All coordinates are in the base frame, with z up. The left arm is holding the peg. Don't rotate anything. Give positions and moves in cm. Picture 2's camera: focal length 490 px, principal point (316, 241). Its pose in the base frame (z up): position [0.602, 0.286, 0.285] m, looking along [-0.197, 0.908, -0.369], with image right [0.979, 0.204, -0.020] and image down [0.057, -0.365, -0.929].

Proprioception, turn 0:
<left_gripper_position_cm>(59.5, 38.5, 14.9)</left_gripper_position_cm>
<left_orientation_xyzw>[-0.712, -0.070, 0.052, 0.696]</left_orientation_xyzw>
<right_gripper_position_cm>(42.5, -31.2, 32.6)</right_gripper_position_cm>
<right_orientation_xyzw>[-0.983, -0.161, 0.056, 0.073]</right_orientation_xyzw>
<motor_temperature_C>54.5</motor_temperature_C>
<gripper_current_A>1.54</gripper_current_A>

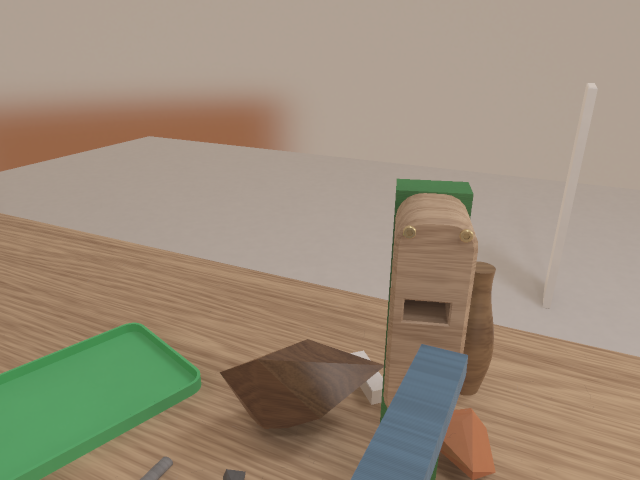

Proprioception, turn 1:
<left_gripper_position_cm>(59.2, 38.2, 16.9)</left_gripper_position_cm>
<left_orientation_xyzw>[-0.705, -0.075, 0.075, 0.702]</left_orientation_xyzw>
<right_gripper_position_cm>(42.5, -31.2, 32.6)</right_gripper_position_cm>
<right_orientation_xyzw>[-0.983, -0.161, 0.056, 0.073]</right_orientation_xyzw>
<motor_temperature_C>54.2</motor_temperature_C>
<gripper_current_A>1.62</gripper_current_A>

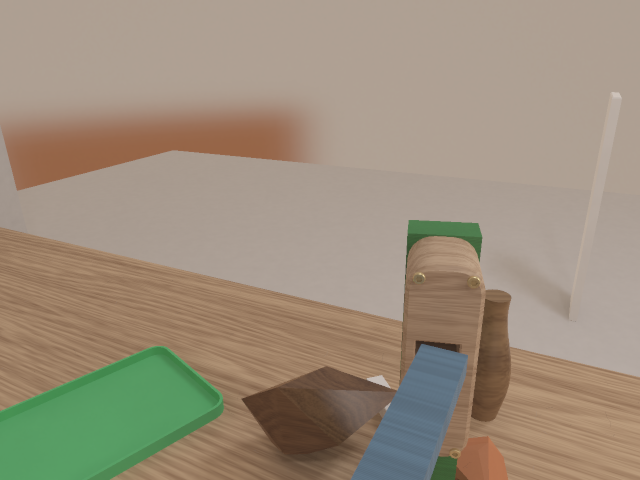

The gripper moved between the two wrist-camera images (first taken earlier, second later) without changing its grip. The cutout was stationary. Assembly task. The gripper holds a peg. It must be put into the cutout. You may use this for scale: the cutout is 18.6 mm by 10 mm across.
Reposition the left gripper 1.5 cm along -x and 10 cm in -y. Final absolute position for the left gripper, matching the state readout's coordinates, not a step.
(57.7, 28.2, 16.9)
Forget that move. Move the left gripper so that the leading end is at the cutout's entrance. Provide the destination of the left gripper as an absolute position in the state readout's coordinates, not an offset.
(59.0, 39.7, 16.1)
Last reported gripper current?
1.62 A
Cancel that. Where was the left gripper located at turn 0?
(59.5, 38.5, 14.9)
